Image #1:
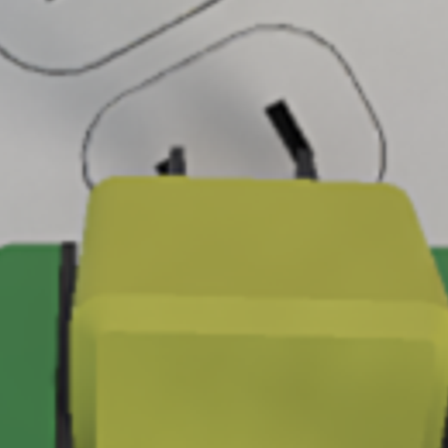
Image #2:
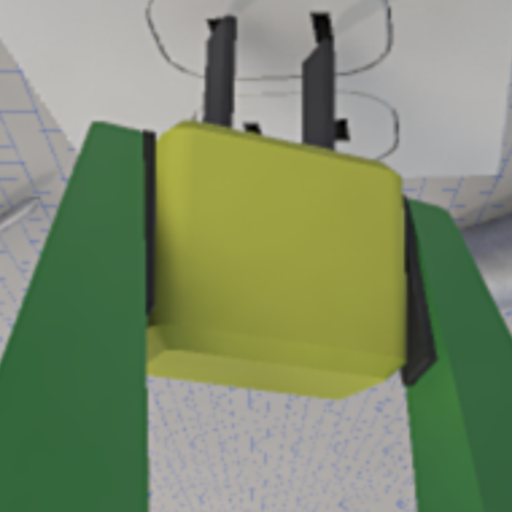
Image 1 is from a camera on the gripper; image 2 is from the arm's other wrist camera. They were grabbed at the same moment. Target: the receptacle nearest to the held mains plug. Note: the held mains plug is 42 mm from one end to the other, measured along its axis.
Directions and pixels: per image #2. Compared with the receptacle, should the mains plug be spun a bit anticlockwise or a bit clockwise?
anticlockwise
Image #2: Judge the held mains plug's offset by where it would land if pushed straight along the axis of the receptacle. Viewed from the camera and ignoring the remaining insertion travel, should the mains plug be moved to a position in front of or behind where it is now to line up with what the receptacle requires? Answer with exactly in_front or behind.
behind
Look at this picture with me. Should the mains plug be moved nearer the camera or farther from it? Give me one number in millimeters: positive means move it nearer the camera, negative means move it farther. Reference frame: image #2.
-1.0 mm
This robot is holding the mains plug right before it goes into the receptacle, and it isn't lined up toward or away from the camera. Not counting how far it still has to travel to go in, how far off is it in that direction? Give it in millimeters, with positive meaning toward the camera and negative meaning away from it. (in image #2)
+1.0 mm
